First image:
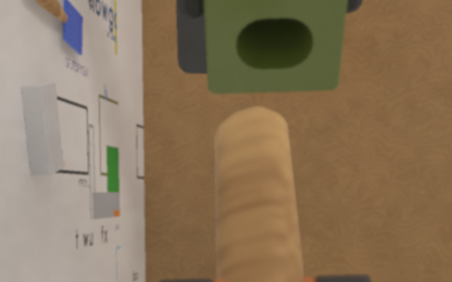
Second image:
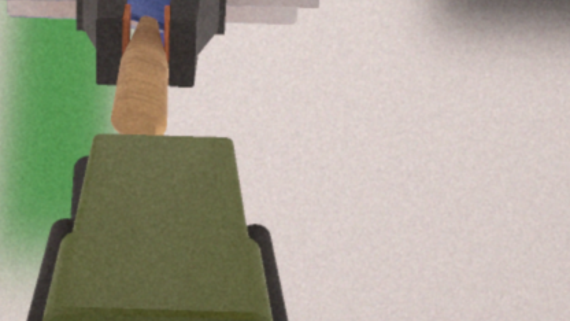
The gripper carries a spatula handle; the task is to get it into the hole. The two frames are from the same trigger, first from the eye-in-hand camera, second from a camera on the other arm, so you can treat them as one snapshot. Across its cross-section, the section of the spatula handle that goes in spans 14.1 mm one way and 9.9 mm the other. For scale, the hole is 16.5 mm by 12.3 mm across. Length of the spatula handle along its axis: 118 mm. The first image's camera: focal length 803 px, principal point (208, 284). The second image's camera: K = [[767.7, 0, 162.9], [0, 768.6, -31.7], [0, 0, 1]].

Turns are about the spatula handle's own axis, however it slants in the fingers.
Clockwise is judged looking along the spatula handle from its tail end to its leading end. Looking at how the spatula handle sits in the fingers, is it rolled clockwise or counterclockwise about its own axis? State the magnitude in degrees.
18° counterclockwise

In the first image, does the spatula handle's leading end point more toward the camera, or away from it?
Away
